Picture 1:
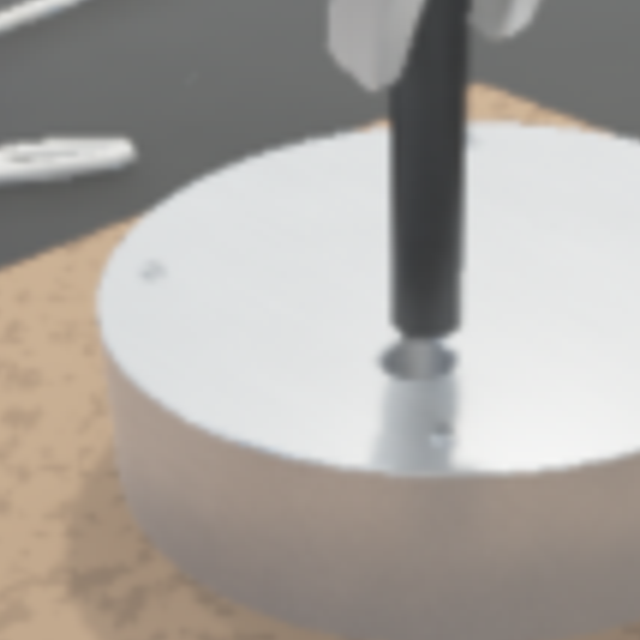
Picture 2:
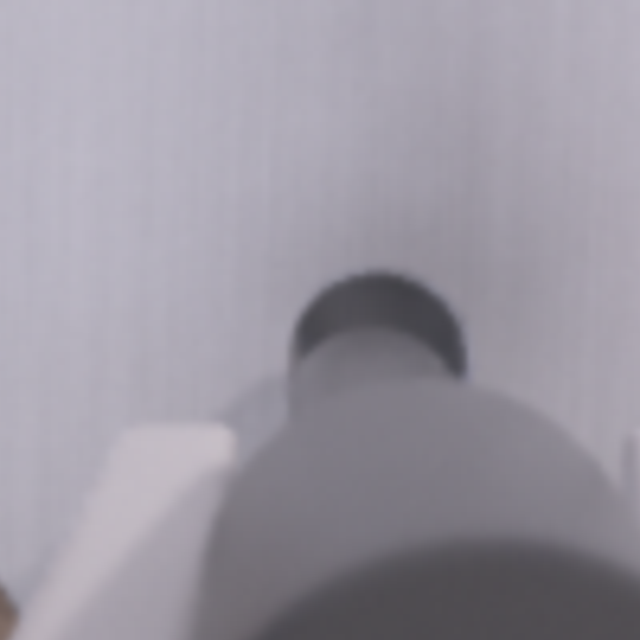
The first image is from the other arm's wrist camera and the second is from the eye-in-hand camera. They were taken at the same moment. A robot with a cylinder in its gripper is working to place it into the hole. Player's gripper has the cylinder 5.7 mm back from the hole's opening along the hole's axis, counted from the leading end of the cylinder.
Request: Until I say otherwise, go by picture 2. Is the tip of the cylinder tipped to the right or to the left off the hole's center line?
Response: left

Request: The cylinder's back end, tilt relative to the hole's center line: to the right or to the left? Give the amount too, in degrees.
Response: right, 4 degrees

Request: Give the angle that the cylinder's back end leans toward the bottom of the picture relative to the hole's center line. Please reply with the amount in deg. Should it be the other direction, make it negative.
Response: -1

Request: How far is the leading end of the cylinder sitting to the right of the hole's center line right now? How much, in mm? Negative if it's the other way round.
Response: -0.2

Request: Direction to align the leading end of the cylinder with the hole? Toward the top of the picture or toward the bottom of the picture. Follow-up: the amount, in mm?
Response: up, 2.0 mm
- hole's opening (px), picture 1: (418, 358)
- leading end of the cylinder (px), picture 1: (426, 327)
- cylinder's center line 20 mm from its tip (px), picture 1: (428, 187)
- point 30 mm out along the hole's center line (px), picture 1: (413, 155)
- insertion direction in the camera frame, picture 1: [0.04, 0.82, 0.58]
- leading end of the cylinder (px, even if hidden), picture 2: (371, 409)
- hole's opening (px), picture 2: (376, 362)
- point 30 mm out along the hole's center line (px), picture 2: (364, 452)
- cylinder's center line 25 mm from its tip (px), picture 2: (391, 483)
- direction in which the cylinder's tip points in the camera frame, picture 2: [-0.06, -0.07, 1.00]
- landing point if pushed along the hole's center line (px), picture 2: (374, 394)
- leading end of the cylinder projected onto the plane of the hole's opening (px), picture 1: (427, 363)

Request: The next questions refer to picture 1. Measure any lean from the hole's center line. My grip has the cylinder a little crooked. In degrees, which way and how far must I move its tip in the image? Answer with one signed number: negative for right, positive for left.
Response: -2°
